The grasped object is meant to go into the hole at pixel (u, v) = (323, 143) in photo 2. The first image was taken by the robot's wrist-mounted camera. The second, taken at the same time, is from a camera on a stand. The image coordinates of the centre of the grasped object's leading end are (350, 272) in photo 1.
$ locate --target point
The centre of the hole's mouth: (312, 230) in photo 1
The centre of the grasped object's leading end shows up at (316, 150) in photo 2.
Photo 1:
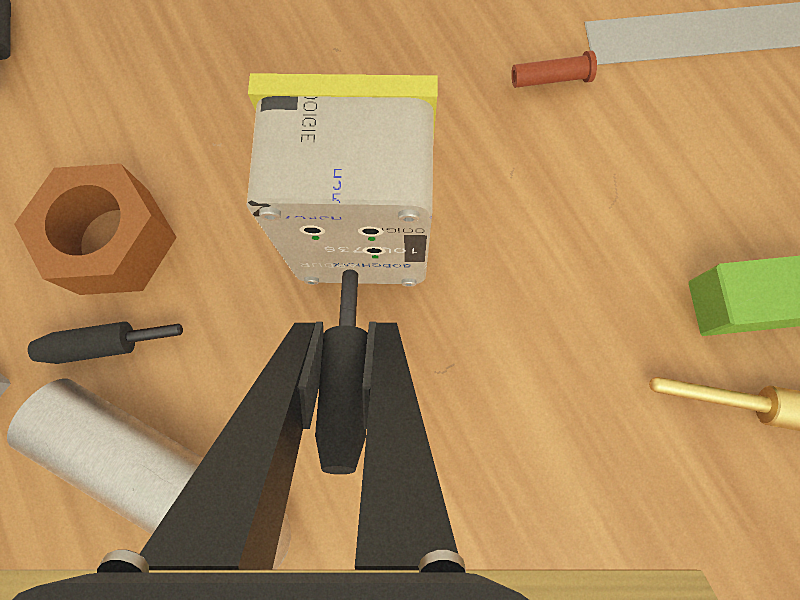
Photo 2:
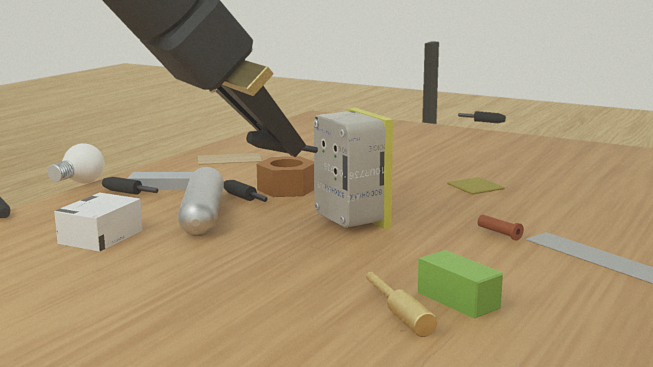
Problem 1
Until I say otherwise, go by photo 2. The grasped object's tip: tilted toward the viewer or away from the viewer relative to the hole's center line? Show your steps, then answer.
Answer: Tip at (316, 150)
30 mm back along its center line: (276, 142)
If it were straight, that would be at (274, 156)
The difference has a component of 2.2 px toward the viewer
At about 0.72 px/mm, that's 2.2 / 0.72 = 3.1 mm
Its rear end leans asin(3.1 / 30) = 6° that way, so its tip points away from the viewer
So: Away
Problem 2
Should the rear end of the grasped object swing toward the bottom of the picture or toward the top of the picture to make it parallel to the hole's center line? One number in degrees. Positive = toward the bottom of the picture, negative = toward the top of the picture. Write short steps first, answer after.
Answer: Tip at (316, 150)
30 mm back along its center line: (276, 142)
If it were straight, that would be at (274, 156)
The difference has a component of 13.6 px toward the top of the picture
At about 1.65 px/mm, that's 13.6 / 1.65 = 8.2 mm
Its rear end leans asin(8.2 / 30) = 16° that way, so its tip points toward the bottom of the picture
So: +16
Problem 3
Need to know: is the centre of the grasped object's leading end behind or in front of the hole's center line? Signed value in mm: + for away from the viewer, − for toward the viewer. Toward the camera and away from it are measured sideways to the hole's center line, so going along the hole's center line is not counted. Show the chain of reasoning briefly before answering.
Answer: Photo 2: tip at (316, 150), hole at (323, 143)
Photo 1: tip at (350, 272), hole at (312, 230)
Let g be the gap along the axis, d the offset away from photo 2's camera, and s the offset downward in photo 2
s ≈ 3.5 mm
In photo 2 it looks 4.7 mm out along the axis: 0.87 g + 0.49 d = 4.7
In photo 1 it looks 10.1 mm across the axis (right is positive): -0.89 d + 0.45 s = 10.1
Solving: g = 10.8 mm, d = -9.6 mm
So: -9.6
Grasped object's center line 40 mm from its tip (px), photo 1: (341, 428)
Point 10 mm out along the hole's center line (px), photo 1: (309, 267)
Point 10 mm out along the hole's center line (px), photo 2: (309, 145)
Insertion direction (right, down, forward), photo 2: [0.86, -0.15, 0.48]
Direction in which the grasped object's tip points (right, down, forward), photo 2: [0.81, 0.13, 0.56]
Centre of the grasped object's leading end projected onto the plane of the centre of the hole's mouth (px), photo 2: (331, 148)
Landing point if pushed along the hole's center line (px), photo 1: (352, 232)
